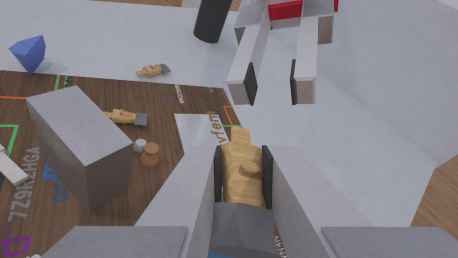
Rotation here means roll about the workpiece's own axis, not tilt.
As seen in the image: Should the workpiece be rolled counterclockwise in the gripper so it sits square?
yes
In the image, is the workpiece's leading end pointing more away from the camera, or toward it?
away
